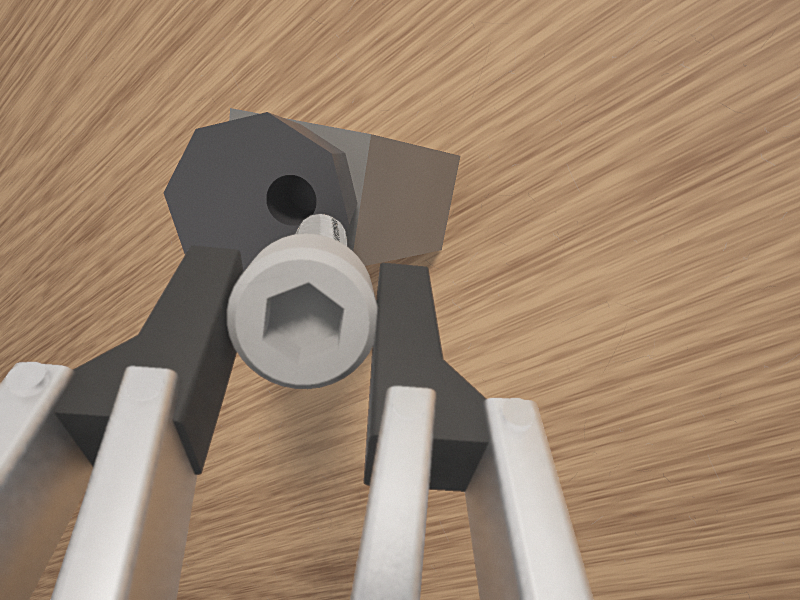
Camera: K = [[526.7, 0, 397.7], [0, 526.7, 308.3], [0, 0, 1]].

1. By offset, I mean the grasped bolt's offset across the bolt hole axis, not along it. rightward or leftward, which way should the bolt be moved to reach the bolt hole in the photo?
leftward
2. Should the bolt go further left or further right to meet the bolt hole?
left
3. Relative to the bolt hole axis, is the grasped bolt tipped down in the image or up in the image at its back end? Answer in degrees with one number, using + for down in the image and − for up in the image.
1
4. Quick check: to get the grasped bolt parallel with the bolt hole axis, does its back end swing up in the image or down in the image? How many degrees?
Up, 1 deg
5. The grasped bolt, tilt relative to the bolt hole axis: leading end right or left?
Left
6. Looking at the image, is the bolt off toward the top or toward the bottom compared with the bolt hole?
It's off toward the bottom of the image.
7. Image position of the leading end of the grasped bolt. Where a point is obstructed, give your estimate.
(321, 238)
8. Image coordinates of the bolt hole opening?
(291, 200)
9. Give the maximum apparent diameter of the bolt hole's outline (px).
52 px
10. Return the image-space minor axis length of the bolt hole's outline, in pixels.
49 px
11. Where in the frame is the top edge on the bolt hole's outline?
(290, 174)
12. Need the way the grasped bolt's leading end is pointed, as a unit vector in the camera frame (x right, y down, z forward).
[-0.10, -0.29, 0.95]
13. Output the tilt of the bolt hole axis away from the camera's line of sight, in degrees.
10 deg
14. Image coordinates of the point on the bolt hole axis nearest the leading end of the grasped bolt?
(283, 204)
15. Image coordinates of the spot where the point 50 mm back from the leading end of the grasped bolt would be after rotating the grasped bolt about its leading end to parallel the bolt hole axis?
(298, 273)
